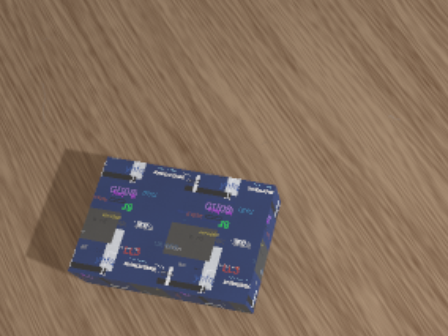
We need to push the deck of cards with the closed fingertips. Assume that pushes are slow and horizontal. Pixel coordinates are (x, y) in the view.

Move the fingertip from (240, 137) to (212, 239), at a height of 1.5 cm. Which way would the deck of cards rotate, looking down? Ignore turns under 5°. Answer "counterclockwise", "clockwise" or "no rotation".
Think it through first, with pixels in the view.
In the view, it goes mostly down.
The center of mass is at (179, 234). Projected to the push's height, it's at (176, 230).
The push's line passes right of the center of mass.
Pushing down, right of the center of mass, turns it clockwise.
Answer: clockwise
